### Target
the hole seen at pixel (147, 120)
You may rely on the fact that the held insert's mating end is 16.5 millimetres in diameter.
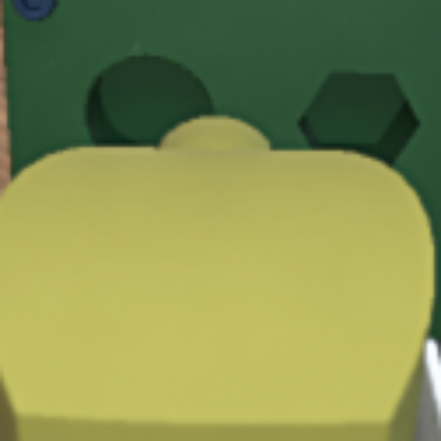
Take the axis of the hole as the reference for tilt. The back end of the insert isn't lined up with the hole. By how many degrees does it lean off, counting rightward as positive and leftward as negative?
+2.2°

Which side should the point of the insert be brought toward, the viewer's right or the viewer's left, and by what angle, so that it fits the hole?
The viewer's right, 2.2°

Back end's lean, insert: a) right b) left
a

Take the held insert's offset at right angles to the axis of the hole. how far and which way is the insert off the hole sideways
10.6 mm right

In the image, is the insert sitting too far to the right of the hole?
Yes
